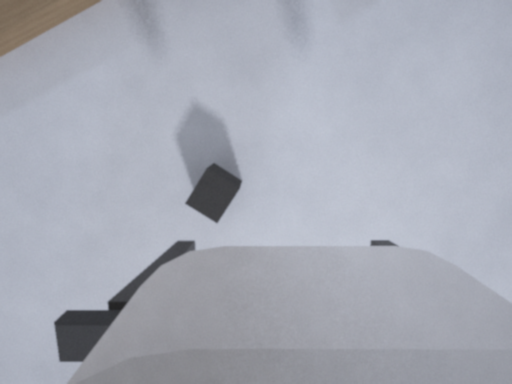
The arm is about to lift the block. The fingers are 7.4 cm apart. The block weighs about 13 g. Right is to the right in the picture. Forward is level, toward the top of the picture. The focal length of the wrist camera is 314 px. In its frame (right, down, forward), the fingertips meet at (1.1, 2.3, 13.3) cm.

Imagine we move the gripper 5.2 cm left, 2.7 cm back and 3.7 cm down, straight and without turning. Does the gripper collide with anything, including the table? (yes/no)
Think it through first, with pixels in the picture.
Path of the gripper's tip: (282, 245) to (184, 267)
Height above the table: 7.2 cm to 3.5 cm
Nothing is in the way.
Answer: no
